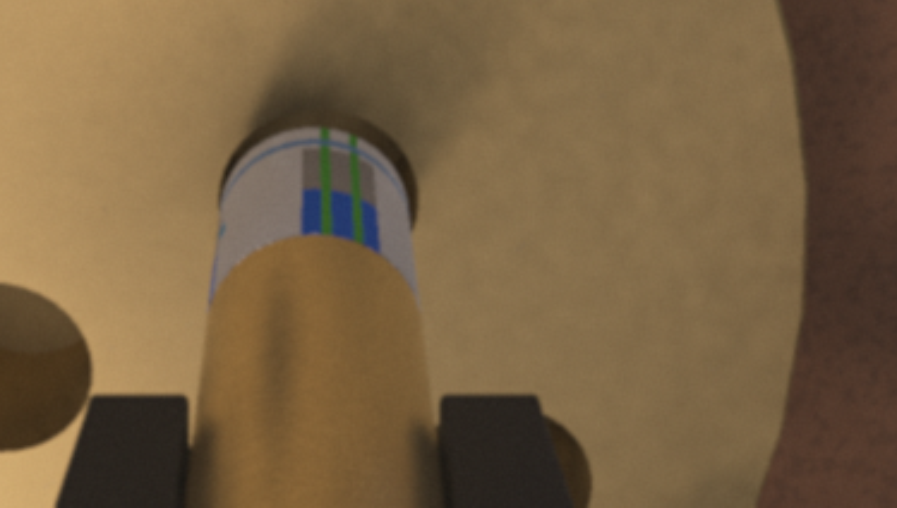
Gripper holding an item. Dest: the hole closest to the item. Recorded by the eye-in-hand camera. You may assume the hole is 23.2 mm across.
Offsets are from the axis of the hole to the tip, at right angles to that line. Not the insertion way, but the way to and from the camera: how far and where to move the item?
1 mm farther from the camera
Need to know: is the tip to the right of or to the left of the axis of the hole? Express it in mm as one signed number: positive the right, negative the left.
-1
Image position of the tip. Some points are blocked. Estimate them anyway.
(314, 212)
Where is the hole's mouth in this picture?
(318, 201)
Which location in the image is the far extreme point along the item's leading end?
(314, 295)
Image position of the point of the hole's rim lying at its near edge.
(318, 109)
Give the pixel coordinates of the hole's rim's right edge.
(418, 201)
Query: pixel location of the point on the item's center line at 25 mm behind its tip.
(314, 329)
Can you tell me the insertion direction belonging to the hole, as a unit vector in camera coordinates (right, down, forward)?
[0.00, -0.29, 0.96]
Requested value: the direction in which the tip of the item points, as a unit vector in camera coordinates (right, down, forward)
[0.00, -0.29, 0.96]
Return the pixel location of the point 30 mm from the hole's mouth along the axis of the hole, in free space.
(319, 340)
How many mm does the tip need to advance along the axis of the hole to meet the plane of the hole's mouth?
5 mm
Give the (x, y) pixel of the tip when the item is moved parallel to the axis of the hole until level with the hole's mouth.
(314, 191)
